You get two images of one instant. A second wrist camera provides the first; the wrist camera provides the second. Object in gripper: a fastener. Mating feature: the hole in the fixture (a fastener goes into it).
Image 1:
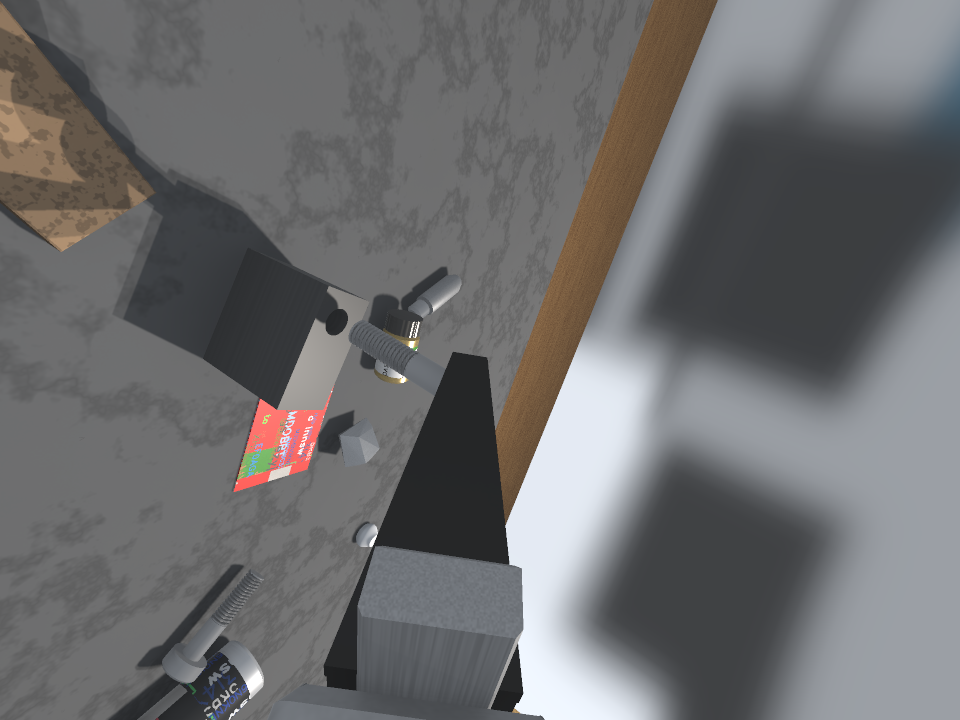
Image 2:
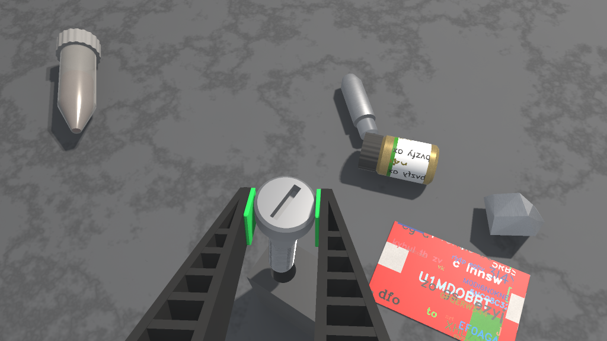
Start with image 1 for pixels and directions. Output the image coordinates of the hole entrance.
(336, 322)
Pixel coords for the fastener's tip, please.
(358, 331)
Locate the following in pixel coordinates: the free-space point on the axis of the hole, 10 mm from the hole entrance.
(353, 330)
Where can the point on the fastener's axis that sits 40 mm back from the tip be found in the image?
(430, 376)
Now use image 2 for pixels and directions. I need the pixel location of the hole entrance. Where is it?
(283, 270)
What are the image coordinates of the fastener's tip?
(281, 261)
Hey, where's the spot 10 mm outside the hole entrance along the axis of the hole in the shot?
(281, 264)
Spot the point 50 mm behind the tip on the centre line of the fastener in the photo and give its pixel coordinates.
(284, 216)
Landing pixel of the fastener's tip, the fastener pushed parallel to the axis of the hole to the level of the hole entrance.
(283, 268)
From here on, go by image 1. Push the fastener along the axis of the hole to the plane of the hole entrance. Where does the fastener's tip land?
(338, 321)
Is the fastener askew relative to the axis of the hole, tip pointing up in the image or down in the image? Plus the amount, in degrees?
Up, 4°
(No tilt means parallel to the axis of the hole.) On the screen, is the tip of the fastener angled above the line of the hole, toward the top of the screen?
Yes
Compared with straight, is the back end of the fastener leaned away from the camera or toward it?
Away from the camera
